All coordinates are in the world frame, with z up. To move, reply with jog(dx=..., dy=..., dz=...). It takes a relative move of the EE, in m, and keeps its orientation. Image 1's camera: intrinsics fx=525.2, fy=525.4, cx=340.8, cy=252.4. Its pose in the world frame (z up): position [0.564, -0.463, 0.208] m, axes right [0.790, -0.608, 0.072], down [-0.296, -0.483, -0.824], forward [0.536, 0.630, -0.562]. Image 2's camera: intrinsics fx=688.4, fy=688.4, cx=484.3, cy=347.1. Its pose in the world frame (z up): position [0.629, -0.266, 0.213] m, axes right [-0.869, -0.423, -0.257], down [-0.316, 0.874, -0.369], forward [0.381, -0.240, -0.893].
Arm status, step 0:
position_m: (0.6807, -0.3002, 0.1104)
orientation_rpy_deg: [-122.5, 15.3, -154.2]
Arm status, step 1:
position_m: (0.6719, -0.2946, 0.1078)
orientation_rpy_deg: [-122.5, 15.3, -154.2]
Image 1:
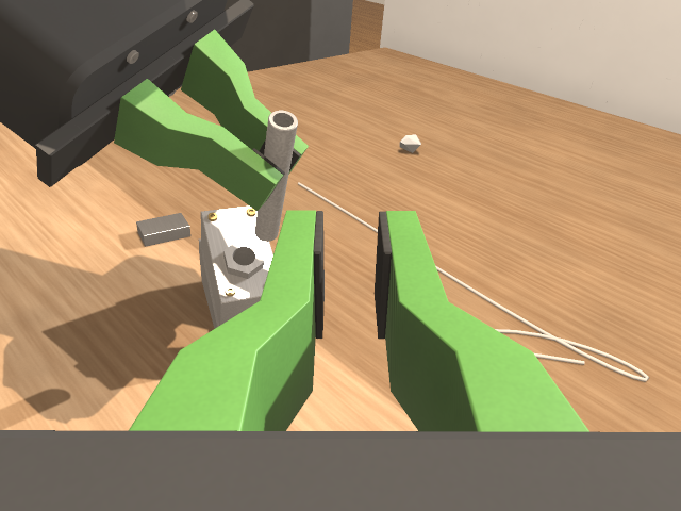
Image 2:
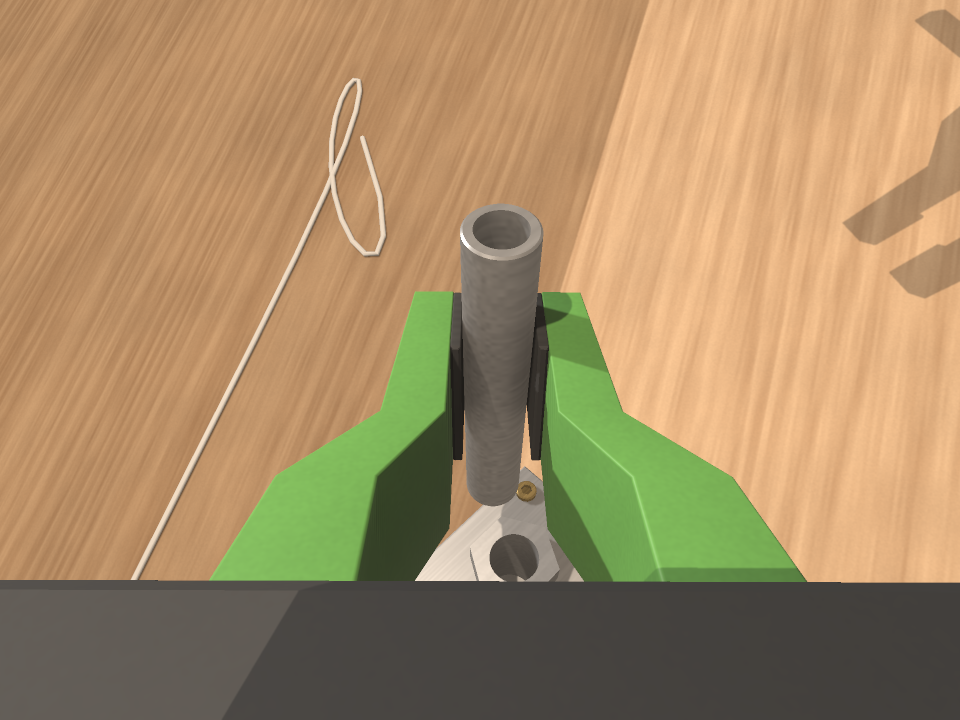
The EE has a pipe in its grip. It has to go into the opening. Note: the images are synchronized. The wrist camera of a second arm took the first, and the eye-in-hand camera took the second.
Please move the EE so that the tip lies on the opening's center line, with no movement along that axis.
jog(dx=-0.0085, dy=0.0045, dz=0.0008)
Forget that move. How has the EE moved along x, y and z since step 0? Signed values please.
(-0.0088, 0.0056, -0.0026)
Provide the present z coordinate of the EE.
0.1078 m
